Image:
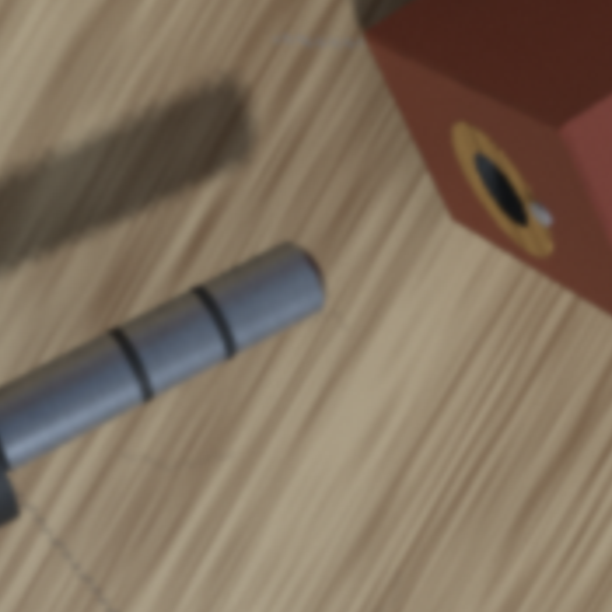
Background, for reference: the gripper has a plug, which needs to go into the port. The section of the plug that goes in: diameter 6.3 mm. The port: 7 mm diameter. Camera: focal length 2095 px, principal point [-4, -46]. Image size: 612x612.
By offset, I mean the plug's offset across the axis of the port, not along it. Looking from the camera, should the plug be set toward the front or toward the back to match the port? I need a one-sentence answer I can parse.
It should be set toward the front.
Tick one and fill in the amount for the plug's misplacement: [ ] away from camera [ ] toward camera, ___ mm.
Away from camera, 4 mm
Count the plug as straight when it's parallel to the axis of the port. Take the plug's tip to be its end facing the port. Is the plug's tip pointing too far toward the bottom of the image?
Yes
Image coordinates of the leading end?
[312, 271]
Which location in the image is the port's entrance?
[501, 189]
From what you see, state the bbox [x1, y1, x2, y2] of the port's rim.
[473, 152, 529, 227]
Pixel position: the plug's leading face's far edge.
[306, 275]
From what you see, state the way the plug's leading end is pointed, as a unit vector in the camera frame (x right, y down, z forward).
[0.89, -0.41, 0.22]
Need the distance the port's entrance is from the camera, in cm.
17.3 cm
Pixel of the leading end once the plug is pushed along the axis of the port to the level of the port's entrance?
[470, 170]
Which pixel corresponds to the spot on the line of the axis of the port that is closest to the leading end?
[340, 293]
